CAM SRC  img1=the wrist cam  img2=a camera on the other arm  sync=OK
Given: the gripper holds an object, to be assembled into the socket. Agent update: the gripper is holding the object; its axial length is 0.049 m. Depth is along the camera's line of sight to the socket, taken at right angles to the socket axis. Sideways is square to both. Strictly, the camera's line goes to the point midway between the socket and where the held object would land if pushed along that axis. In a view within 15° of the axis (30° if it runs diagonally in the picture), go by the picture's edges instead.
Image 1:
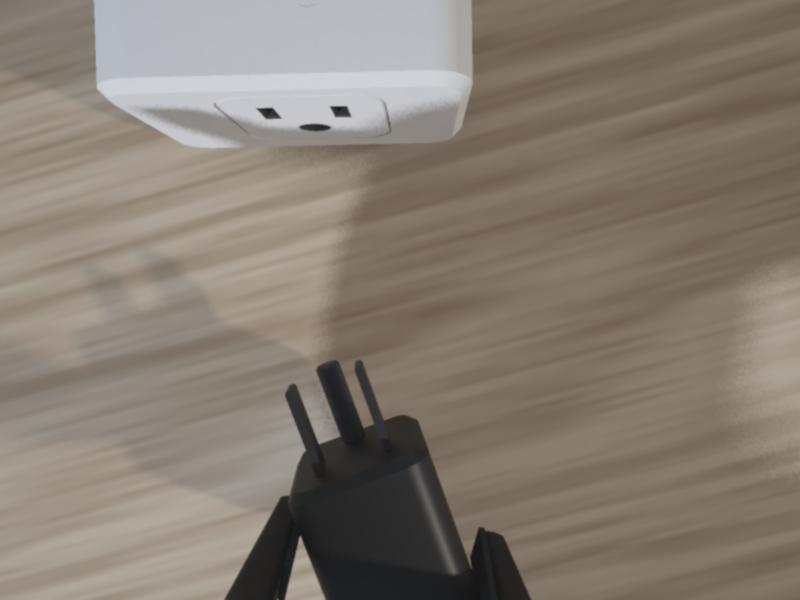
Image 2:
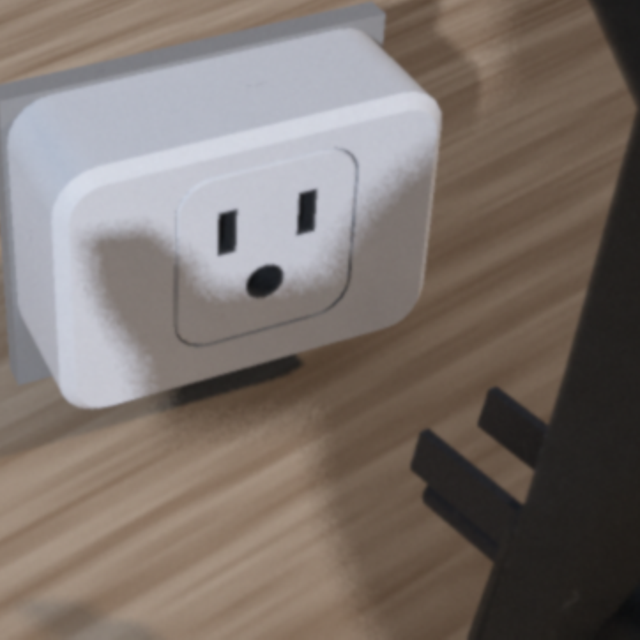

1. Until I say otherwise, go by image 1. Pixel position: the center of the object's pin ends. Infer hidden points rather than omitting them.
(325, 369)
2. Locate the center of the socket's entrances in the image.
(310, 120)
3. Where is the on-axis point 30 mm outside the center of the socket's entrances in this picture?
(313, 282)
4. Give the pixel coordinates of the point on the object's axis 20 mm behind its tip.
(361, 467)
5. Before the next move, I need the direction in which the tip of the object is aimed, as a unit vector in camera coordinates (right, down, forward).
[-0.33, -0.94, -0.11]
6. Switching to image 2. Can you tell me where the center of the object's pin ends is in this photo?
(442, 454)
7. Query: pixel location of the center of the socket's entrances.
(266, 250)
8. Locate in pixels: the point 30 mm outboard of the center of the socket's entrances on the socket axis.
(365, 381)
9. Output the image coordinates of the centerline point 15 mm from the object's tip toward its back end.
(538, 532)
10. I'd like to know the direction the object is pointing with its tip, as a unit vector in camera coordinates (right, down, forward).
[-0.62, -0.50, 0.61]
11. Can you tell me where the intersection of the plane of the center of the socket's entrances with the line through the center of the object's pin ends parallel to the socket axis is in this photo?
(278, 241)
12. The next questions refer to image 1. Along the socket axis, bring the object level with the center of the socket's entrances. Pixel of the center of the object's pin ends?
(319, 118)
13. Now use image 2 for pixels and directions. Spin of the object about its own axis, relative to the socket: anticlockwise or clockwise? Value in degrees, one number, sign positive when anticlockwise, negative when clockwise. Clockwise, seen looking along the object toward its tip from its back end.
-5
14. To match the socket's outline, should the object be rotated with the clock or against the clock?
against
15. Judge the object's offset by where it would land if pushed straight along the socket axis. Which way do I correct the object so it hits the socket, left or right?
left
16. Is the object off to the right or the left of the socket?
It's off to the right.
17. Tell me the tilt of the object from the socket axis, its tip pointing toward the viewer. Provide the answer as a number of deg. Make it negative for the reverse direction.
14
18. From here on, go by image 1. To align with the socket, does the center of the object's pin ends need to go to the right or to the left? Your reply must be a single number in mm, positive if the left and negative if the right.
1.7
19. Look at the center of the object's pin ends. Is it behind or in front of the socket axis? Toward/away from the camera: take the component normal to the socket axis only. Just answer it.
in front
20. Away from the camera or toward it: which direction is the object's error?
Toward the camera.
